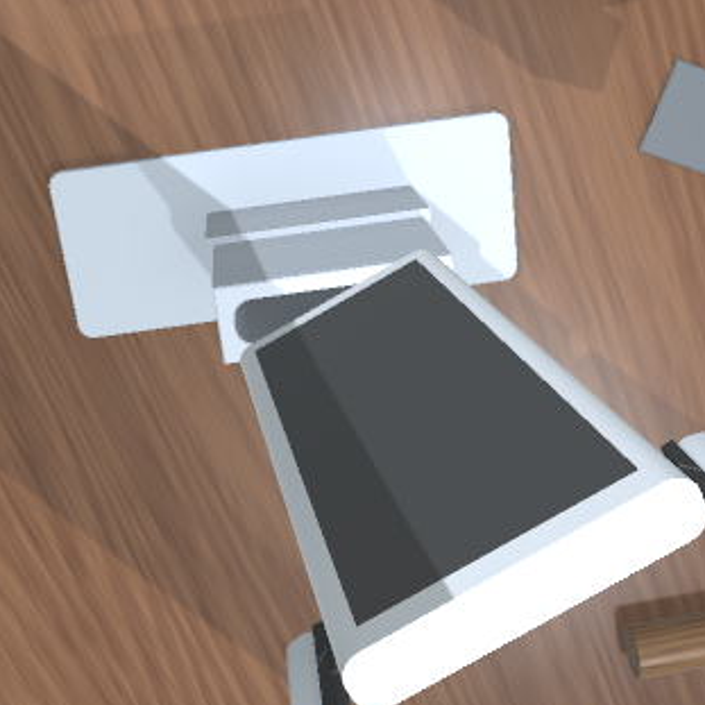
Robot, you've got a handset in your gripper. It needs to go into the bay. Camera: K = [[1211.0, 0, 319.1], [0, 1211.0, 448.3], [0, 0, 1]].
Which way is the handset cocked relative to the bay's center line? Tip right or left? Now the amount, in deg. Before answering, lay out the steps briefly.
Tip at (340, 316)
50 mm back along its center line: (391, 392)
If it were straight, that would be at (366, 396)
The difference has a component of 24.6 px right
At about 5.92 px/mm, that's 24.6 / 5.92 = 4.2 mm
Its back end leans asin(4.2 / 50) = 5° that way, so its tip points left
=> left, 5°
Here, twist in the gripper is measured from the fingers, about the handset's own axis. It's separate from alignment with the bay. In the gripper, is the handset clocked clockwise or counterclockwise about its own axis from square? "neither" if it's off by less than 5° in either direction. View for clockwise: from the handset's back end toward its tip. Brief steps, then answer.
Across its tip, its midline runs from (244, 371) to (437, 261)
Square in the fingers, that would run from (244, 371) to (437, 261)
So it's rolled about 0°
=> neither
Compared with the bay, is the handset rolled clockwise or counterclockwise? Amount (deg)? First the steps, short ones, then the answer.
Across its tip, its midline runs from (244, 371) to (437, 261)
Matched to the bay, that would run from (231, 334) to (448, 298)
So it's rolled about 21° counterclockwise
=> counterclockwise, 21°
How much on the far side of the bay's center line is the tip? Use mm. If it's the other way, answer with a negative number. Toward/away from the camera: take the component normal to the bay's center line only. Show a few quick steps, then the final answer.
Tip at (340, 316), bay at (337, 310)
Gap along the axis ≈ 30.6 mm
Pushed straight in, it lands at (329, 280)
Its miss has a component of 30.9 px toward the camera
Scale that way ≈ 4.18 px/mm
Offset = 30.9 / 4.18 = 7.4 mm
=> -7.4
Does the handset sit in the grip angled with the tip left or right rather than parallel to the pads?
left
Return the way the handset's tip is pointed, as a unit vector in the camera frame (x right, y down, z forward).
[-0.15, -0.36, 0.92]
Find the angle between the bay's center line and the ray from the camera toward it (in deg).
16°
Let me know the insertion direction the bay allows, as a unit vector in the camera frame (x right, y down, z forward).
[-0.07, -0.37, 0.93]
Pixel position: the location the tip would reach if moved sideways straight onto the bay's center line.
(349, 349)
